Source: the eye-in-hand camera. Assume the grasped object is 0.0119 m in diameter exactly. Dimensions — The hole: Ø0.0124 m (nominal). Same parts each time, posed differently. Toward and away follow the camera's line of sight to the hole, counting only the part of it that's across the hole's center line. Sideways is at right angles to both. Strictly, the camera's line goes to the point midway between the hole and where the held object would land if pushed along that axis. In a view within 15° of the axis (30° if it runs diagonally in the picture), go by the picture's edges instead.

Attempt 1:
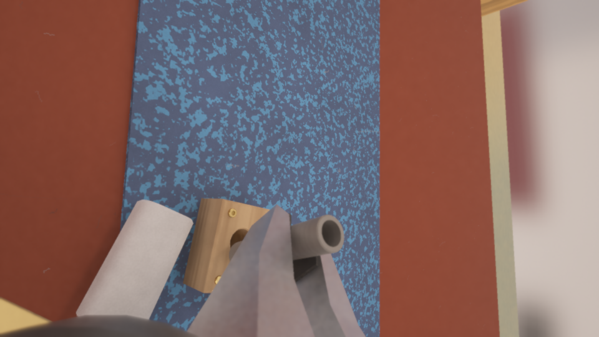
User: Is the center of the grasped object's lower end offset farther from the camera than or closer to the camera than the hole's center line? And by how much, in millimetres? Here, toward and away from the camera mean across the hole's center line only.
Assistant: Closer, 2.5 mm

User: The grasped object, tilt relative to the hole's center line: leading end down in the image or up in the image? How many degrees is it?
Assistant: Down, 13 degrees

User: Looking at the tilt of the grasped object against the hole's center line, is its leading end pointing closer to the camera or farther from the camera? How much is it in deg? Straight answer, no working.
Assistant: Farther, 10 degrees

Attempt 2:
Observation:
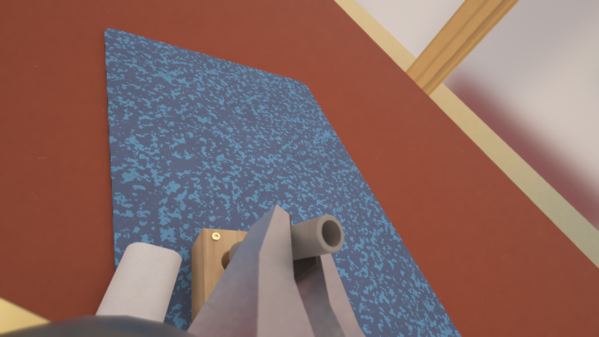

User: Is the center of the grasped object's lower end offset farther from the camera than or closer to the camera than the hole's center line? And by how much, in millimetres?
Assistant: Closer, 1.5 mm

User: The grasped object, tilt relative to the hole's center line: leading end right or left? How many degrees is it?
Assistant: Left, 18 degrees

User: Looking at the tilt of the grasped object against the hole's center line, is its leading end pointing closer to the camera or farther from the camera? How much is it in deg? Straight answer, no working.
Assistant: Farther, 12 degrees
